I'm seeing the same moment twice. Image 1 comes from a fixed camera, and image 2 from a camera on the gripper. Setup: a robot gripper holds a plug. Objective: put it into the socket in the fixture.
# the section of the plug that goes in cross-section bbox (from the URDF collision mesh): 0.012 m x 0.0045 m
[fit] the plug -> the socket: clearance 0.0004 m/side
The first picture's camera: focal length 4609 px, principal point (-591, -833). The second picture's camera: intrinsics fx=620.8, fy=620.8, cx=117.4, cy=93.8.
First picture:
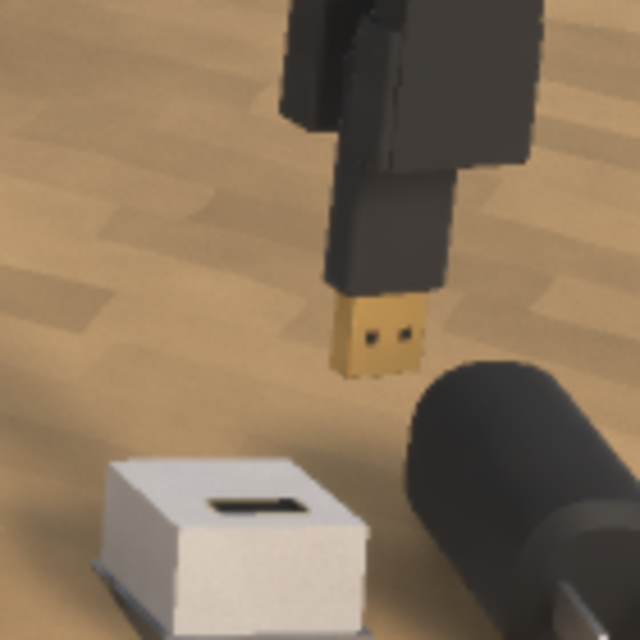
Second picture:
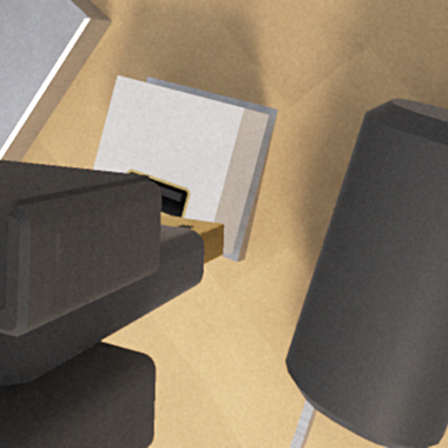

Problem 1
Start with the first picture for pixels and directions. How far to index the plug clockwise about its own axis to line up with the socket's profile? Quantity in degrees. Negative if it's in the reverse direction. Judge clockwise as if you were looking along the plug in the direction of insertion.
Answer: 11.9
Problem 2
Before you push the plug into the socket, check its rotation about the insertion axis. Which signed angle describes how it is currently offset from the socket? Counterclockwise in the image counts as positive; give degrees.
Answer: +11.9°
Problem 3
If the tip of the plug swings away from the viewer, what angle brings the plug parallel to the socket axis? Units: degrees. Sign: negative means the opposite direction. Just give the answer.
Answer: -4.6
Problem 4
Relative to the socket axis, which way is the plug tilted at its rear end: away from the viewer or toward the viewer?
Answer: Toward
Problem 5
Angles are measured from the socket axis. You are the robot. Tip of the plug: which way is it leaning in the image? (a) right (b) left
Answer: b
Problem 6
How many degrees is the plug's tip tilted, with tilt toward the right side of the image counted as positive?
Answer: -2.3°
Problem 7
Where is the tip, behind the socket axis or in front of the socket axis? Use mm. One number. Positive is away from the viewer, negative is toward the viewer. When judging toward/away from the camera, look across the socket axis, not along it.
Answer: 6
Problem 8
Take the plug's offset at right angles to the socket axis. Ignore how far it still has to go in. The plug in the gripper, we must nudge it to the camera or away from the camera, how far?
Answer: To the camera, 6 mm.
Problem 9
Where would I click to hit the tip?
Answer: (374, 370)
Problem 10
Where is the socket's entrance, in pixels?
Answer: (257, 506)
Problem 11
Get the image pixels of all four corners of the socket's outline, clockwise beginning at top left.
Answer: (206, 500), (294, 499), (309, 512), (220, 514)
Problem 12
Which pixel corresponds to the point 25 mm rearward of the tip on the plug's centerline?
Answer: (393, 192)
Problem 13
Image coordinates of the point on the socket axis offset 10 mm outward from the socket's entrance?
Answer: (262, 433)
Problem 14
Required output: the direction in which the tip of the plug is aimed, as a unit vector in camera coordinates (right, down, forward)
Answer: [-0.08, 0.99, 0.13]
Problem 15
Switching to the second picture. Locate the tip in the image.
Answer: (185, 233)
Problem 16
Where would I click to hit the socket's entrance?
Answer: (154, 194)
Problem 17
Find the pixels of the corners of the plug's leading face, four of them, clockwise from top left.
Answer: (150, 212), (225, 223), (224, 255), (149, 242)
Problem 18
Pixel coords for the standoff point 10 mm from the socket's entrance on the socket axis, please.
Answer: (127, 196)
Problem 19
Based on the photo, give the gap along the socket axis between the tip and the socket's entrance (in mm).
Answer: 19 mm
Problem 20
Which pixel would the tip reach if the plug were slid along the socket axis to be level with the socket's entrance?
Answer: (230, 224)
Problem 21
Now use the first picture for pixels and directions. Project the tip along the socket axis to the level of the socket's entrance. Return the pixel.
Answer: (365, 505)
